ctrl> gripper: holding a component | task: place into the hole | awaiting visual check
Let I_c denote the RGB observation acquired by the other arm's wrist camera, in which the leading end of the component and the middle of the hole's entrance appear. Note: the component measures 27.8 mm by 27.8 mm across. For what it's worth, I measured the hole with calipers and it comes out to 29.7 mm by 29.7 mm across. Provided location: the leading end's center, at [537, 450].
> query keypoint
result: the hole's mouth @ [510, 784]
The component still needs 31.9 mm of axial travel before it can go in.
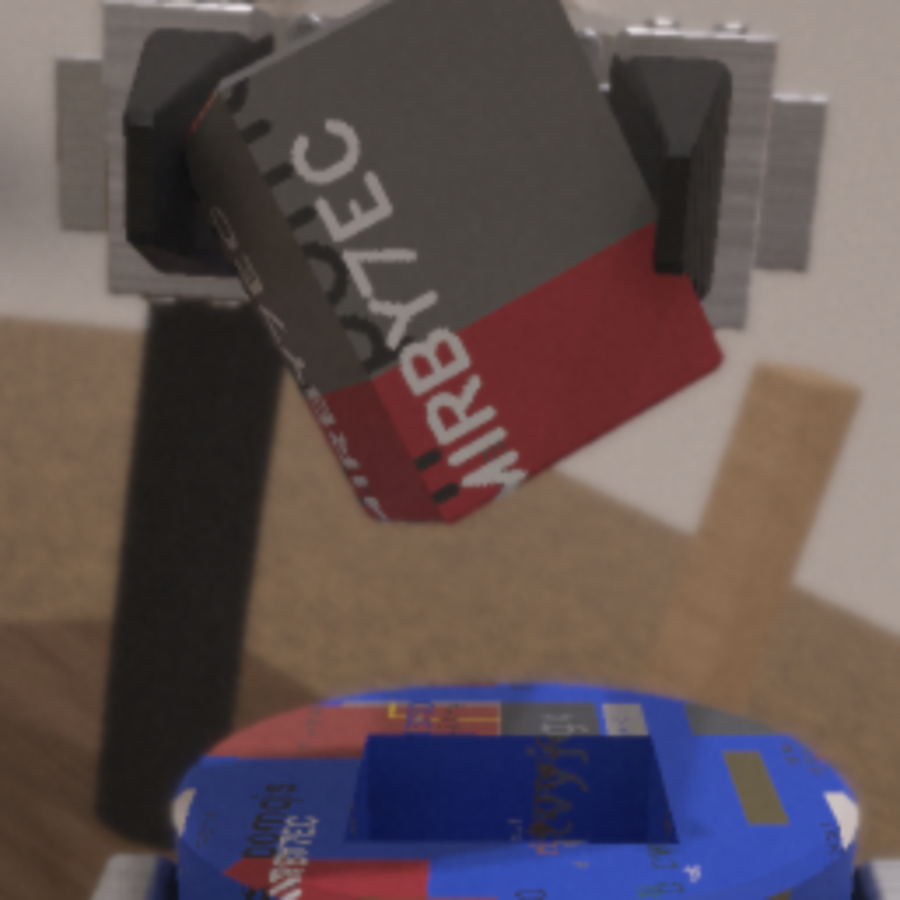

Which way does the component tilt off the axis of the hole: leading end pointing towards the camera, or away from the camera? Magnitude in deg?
towards, 1°
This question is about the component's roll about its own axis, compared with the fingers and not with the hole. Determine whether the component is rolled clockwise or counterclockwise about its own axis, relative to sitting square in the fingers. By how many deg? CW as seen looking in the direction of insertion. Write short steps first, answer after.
Across its leading end, its midline runs from [413, 522] to [658, 380]
Square in the fingers, that would run from [408, 518] to [670, 381]
So it's rolled about 19° counterclockwise
Final answer: counterclockwise, 19°
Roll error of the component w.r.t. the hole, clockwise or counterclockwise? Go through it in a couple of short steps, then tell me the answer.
Across its leading end, its midline runs from [413, 522] to [658, 380]
Matched to the hole, that would run from [408, 518] to [670, 381]
So it's rolled about 20° counterclockwise
Final answer: counterclockwise
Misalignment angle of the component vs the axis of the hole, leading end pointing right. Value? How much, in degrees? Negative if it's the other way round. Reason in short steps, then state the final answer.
Leading end at [537, 450]
30 mm back along its center line: [378, 134]
If it were straight, that would be at [543, 90]
The difference has a component of 165.3 px left
At about 11.84 px/mm, that's 165.3 / 11.84 = 14.0 mm
Its rear end leans asin(14.0 / 30) = 28° that way, so its leading end points right
Final answer: 28
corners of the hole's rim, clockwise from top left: [366, 733], [651, 735], [679, 843], [343, 841]
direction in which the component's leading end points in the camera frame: [0.46, 0.84, 0.29]
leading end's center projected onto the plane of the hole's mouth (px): [532, 783]
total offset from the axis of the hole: 2.2 mm
